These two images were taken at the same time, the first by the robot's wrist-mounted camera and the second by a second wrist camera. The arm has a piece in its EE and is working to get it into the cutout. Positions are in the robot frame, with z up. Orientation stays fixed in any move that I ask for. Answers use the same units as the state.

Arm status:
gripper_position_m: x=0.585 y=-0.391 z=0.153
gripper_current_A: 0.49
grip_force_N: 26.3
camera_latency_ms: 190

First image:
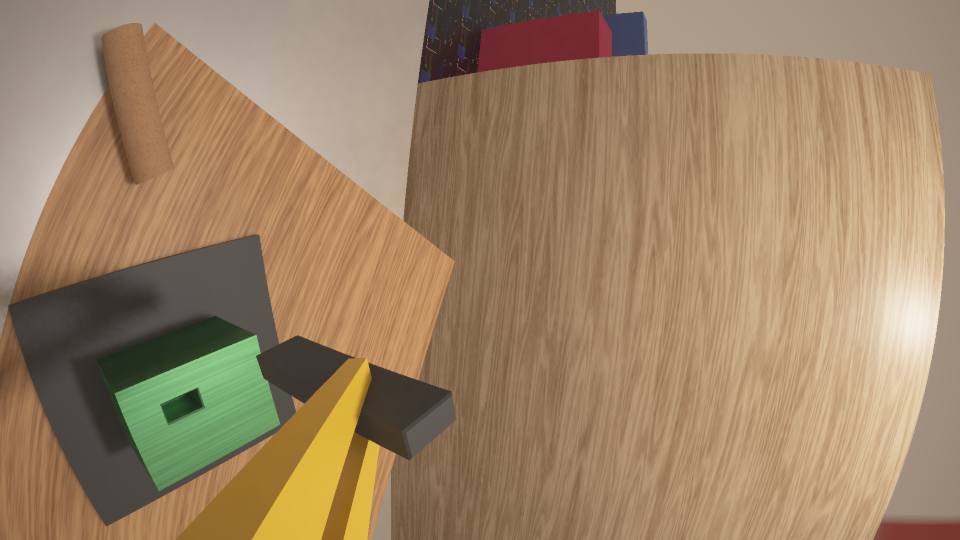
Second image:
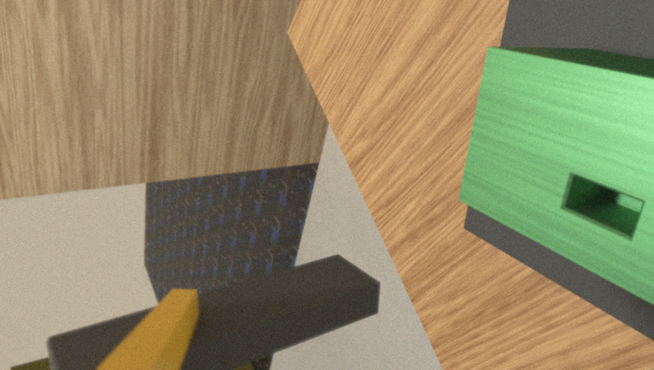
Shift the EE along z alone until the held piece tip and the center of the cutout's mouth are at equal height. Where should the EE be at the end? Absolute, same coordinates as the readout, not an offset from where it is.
x=0.585 y=-0.391 z=0.109
